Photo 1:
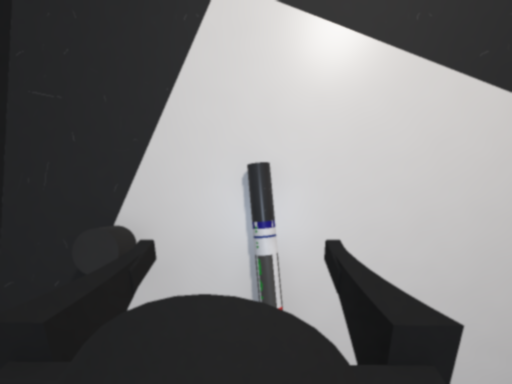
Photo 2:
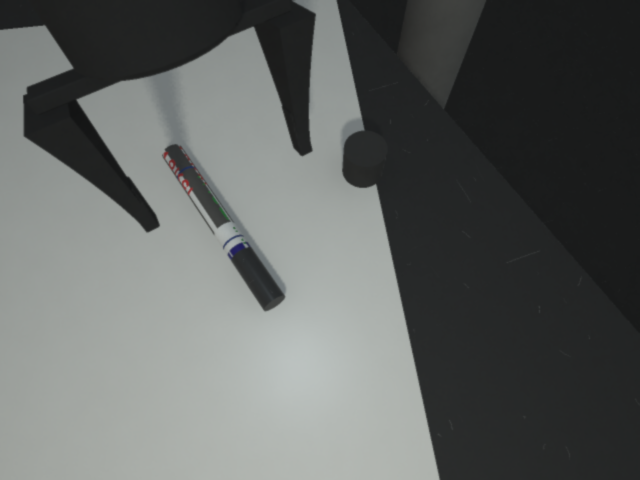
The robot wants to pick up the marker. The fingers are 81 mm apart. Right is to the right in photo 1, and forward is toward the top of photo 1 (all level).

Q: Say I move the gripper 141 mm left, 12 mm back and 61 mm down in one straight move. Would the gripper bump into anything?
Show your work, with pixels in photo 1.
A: Path of the gripper's tip: (239, 249) to (42, 254)
Height above the table: 73 mm to 12 mm
After 133 mm, a finger hits the cylinder at (122, 249).
Answer: Yes

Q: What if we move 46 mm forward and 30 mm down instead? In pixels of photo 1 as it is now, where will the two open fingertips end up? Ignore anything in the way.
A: (175, 162) and (313, 162)

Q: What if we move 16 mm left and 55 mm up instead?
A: (38, 276) and (309, 277)

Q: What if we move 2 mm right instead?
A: (160, 249) and (329, 249)

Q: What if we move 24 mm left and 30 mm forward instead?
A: (107, 188) and (273, 188)

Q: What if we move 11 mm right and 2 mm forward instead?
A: (178, 245) and (348, 246)

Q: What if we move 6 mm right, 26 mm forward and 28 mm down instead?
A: (183, 196) and (323, 196)

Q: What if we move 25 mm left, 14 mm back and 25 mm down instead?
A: (127, 268) and (270, 268)
